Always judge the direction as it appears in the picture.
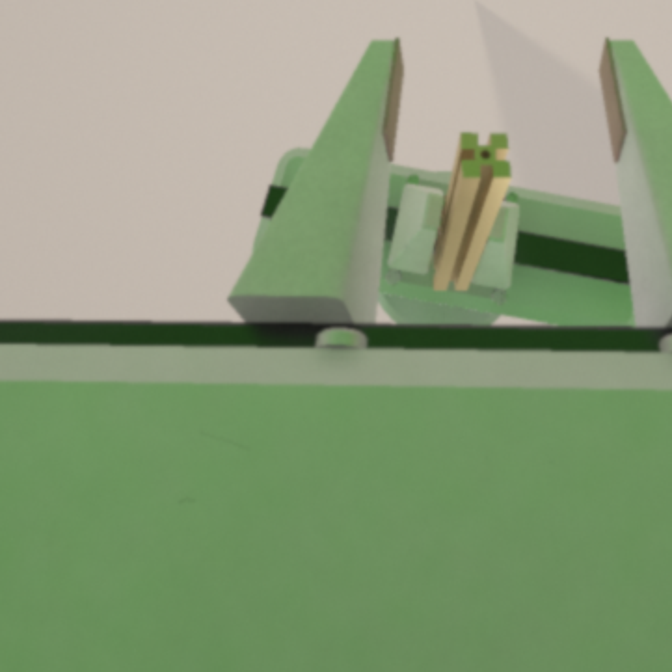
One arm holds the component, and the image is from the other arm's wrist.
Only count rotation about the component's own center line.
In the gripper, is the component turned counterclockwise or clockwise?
Counterclockwise
